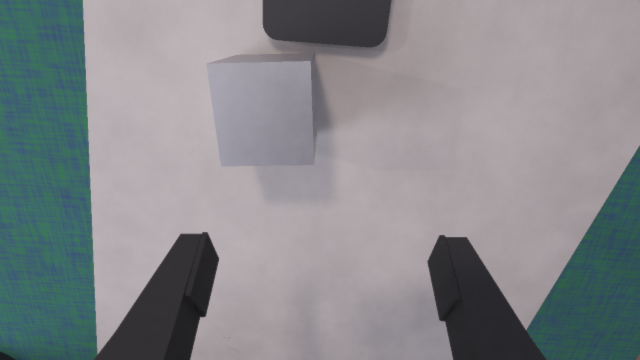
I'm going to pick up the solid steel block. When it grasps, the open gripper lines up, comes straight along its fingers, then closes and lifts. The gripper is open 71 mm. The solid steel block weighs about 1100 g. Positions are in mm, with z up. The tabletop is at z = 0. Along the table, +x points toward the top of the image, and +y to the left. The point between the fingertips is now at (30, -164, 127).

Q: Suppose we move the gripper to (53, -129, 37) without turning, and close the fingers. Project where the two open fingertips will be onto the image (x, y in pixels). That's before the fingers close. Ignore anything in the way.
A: (193, 114) and (325, 115)

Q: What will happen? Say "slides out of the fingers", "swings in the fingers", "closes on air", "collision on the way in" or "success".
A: success

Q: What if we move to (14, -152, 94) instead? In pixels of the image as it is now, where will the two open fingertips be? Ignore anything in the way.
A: (214, 233) and (379, 235)

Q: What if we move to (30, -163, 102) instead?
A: (231, 208) and (412, 210)

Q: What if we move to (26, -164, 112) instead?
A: (227, 230) and (419, 233)

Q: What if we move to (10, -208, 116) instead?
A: (346, 274) and (536, 277)

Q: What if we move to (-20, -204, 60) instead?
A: (332, 252) and (461, 254)

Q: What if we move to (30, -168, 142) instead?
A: (211, 275) and (459, 279)

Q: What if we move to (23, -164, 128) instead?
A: (216, 262) and (430, 265)
